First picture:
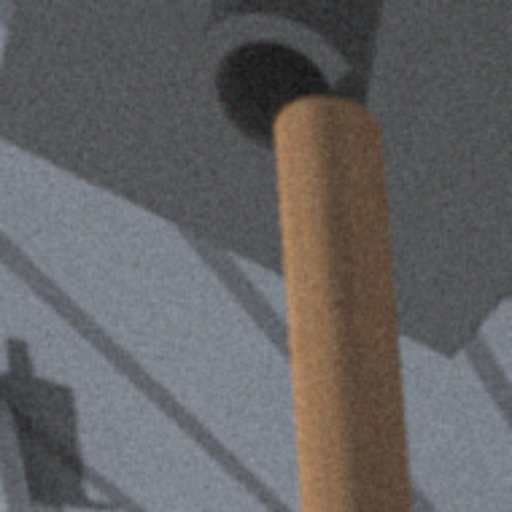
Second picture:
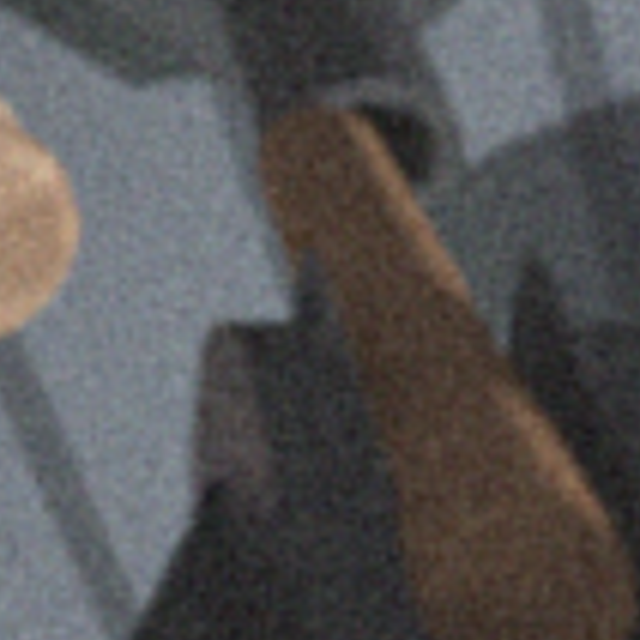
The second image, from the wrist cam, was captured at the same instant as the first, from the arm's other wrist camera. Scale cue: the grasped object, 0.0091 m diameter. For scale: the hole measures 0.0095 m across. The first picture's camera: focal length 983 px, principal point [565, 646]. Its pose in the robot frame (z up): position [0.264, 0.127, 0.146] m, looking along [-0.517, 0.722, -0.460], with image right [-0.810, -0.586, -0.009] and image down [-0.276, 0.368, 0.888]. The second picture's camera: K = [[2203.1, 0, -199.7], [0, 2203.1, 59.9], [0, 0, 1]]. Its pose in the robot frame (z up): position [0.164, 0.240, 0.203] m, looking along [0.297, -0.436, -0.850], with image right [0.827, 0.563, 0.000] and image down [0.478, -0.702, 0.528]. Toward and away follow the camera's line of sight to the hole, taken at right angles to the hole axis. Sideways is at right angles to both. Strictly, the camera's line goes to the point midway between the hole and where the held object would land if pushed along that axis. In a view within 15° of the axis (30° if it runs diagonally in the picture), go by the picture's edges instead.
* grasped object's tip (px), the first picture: [329, 132]
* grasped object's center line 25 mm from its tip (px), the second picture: [362, 258]
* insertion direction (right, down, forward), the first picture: [0.01, -0.89, 0.46]
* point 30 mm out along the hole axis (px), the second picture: [470, 422]
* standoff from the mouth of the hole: 2.4 mm
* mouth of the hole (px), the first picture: [279, 99]
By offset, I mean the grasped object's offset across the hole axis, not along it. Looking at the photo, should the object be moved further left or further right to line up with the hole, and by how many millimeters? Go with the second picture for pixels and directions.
Further right, 3.6 mm
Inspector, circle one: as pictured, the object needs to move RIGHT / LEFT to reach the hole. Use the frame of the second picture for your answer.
Right
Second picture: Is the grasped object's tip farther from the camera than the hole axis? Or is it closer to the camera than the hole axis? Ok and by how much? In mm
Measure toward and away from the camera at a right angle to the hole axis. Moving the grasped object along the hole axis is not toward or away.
2.9 mm closer
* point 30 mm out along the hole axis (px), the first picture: [221, 356]
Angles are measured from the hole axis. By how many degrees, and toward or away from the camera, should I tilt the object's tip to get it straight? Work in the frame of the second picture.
21 degrees, toward the camera.
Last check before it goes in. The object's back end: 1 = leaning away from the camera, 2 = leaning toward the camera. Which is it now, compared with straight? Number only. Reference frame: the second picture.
2
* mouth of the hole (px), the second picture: [368, 159]
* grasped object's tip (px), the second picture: [318, 164]
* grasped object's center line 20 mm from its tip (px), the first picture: [345, 349]
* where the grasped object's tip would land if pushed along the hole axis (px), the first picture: [332, 114]
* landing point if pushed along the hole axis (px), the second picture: [312, 146]
